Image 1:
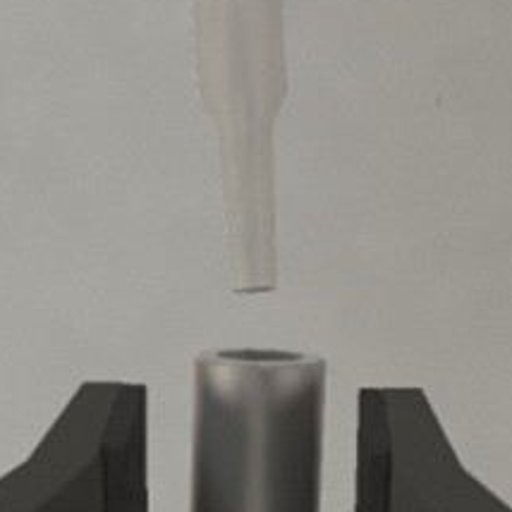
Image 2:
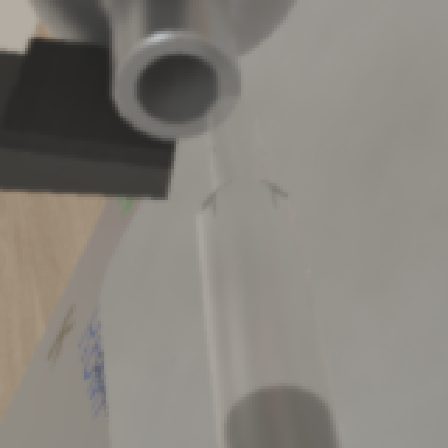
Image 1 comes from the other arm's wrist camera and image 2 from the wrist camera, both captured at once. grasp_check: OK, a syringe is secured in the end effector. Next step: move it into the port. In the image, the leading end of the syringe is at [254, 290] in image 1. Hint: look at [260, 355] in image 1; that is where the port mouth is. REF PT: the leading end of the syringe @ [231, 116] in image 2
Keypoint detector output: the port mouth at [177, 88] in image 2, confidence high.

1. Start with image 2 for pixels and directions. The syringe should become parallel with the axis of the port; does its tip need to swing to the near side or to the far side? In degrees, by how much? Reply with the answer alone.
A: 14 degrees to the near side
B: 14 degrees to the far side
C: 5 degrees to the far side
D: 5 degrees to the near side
D
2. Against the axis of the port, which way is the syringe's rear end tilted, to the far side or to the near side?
near side
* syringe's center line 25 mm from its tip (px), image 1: [238, 42]
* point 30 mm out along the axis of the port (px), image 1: [271, 51]
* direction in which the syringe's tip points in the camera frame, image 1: [0.05, 0.98, 0.18]
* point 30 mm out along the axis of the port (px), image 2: [194, 276]
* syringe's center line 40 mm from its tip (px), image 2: [268, 362]
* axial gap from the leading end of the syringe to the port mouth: 6.1 mm
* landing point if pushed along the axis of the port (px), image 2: [226, 83]
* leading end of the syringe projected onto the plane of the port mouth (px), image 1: [252, 349]
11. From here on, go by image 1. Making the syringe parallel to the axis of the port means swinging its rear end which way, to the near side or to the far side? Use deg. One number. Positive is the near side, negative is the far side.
-1
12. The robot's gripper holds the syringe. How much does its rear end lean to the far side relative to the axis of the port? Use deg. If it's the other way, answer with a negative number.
-1
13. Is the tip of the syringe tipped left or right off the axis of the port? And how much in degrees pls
right, 5 degrees
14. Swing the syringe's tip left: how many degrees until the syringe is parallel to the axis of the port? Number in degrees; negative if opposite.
5
